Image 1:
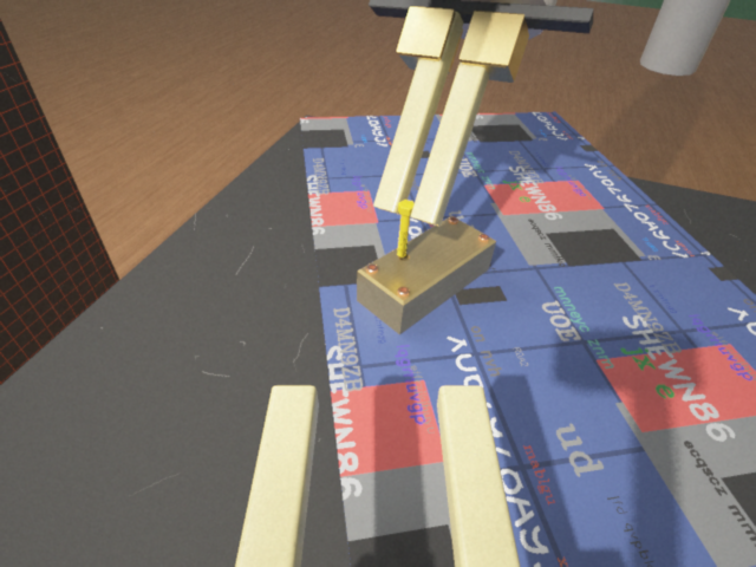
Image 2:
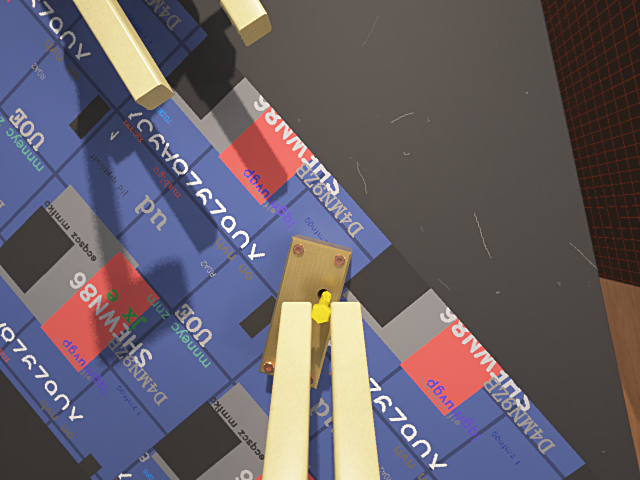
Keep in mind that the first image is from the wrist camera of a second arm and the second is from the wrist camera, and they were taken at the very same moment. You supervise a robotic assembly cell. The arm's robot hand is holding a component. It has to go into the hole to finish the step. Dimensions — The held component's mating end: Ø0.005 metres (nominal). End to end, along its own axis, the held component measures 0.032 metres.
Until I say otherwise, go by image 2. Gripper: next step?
Move the component 1.7 mm to the left. Then slide it straight in.
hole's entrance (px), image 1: (404, 257)
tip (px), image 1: (401, 254)
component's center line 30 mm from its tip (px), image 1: (406, 207)
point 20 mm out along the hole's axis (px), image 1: (407, 226)
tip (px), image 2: (326, 295)
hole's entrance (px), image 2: (323, 294)
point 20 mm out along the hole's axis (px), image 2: (319, 305)
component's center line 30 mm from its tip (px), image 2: (320, 313)
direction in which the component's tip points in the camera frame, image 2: [0.10, -0.05, 0.99]
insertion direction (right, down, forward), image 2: [0.10, -0.05, 0.99]
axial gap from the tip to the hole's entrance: 1.1 mm
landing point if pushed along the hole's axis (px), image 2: (326, 295)
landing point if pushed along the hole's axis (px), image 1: (401, 255)
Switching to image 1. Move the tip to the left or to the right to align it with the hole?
right
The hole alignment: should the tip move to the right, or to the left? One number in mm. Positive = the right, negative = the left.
1.4
